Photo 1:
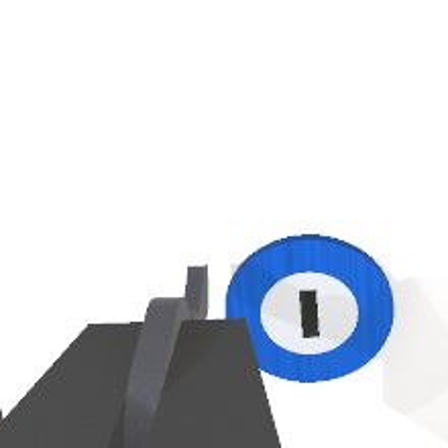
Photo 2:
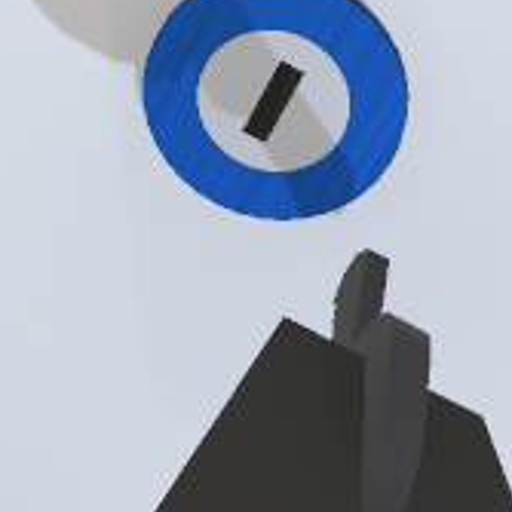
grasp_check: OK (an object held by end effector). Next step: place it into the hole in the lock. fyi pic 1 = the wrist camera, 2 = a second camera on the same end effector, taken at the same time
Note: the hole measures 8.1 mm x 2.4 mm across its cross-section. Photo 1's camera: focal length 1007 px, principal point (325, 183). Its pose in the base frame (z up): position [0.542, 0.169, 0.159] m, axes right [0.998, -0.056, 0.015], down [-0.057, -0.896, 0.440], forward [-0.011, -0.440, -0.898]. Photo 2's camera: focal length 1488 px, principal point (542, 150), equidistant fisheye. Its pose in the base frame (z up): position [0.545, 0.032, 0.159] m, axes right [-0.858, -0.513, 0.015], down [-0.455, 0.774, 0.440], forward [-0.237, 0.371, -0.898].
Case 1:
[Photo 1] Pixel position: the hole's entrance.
(309, 313)

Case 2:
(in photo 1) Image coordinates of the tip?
(199, 272)

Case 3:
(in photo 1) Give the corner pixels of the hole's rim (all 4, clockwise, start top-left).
(298, 290), (316, 289), (319, 337), (302, 337)

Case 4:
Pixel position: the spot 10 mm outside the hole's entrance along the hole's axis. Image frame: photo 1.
(309, 355)

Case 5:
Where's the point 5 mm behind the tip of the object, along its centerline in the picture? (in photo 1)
(196, 292)

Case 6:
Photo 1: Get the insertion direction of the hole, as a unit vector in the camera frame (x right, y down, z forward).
[-0.02, -0.44, 0.90]

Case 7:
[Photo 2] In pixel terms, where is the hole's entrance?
(273, 102)

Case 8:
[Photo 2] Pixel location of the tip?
(360, 268)

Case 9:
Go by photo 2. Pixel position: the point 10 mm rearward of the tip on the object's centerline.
(350, 328)

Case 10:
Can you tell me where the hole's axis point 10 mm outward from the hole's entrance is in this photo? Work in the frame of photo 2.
(255, 151)

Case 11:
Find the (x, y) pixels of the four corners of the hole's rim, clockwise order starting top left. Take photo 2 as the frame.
(281, 59), (305, 72), (265, 143), (241, 131)

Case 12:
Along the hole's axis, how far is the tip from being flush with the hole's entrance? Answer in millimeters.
3.0 mm

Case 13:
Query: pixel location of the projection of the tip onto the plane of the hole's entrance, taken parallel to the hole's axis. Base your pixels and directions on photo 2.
(363, 252)

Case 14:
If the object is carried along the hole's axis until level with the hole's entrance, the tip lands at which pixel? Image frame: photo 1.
(201, 261)

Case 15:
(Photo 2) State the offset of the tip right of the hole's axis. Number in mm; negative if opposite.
11.5

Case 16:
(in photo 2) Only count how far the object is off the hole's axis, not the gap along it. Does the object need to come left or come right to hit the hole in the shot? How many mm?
Left, 11.5 mm

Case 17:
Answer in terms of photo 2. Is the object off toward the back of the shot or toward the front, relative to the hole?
Toward the back

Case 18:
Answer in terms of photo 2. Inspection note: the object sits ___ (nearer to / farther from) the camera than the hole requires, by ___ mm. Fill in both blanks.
Farther from, 12.7 mm

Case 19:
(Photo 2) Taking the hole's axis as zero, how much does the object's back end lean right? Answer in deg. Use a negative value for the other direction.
0.0

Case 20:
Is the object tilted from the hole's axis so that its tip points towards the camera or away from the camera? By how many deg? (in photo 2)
0.0°

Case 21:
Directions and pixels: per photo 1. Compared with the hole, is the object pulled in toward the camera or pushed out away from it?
Pulled in
